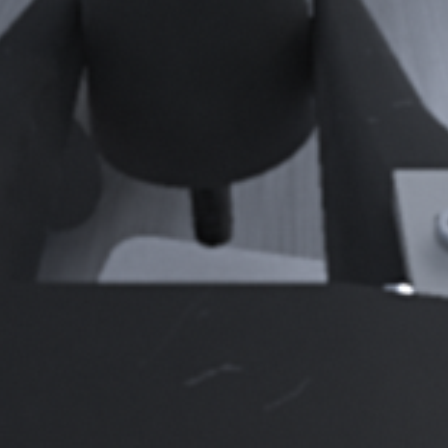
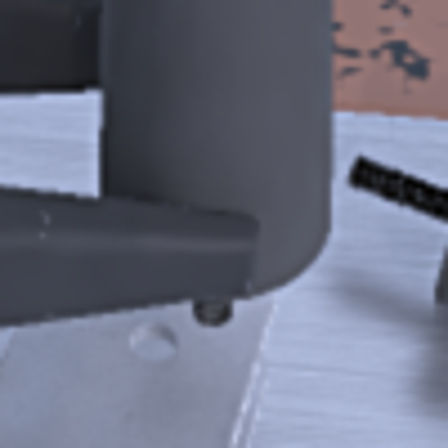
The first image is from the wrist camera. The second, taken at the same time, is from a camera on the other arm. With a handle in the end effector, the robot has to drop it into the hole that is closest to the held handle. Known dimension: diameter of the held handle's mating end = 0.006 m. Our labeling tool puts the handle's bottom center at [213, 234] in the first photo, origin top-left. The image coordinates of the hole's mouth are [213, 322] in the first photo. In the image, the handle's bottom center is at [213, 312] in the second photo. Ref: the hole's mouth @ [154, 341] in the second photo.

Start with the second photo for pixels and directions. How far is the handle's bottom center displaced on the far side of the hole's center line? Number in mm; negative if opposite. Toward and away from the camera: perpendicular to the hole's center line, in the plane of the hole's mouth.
0
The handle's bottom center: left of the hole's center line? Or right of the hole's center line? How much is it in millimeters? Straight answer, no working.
right, 8 mm
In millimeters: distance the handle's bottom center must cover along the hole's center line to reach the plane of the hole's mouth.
8 mm
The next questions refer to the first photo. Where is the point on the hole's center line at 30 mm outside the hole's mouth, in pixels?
[209, 138]
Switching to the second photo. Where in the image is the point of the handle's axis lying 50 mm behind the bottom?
[216, 50]
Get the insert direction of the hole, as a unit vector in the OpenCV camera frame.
[-0.01, 0.62, 0.79]
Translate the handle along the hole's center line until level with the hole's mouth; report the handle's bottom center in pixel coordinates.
[211, 344]
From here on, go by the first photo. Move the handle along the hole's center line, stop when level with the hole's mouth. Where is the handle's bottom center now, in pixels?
[214, 279]
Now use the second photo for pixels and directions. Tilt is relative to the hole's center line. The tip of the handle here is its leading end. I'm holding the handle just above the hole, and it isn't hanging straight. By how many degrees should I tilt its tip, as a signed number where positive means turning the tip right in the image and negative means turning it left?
-2°
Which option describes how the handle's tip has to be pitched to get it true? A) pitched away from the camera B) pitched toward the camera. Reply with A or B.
A
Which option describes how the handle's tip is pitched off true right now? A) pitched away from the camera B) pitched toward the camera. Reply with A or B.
B
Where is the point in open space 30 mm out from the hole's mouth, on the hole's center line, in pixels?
[157, 210]
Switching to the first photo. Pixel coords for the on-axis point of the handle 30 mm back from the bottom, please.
[199, 56]
